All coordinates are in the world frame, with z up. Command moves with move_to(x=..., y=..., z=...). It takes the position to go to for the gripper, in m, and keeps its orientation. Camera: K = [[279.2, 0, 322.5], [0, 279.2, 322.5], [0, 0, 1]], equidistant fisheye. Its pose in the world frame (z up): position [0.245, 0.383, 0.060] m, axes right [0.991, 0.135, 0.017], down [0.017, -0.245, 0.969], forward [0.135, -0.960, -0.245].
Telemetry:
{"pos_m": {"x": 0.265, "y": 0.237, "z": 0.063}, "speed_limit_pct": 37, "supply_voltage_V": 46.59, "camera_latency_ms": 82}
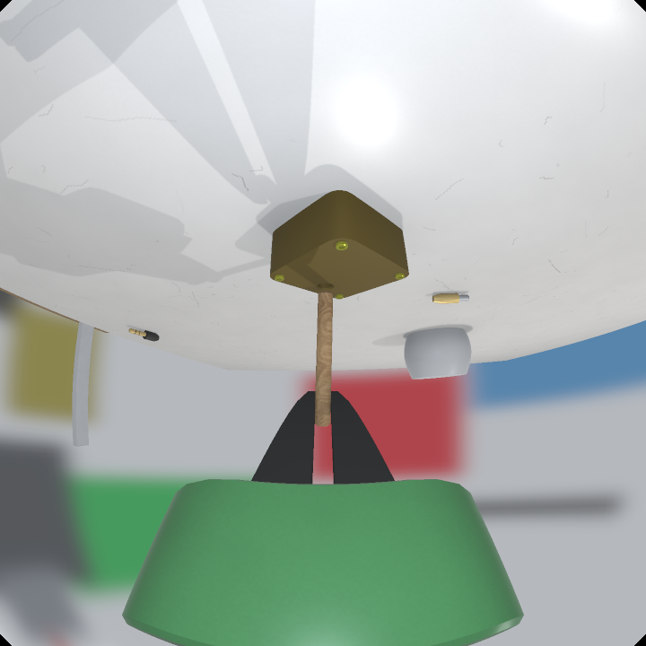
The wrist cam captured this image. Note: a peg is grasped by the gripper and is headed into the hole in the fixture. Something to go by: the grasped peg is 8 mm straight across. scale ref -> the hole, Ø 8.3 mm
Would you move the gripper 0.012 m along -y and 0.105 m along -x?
move_to(x=0.160, y=0.225, z=0.063)

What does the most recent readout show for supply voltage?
46.59 V
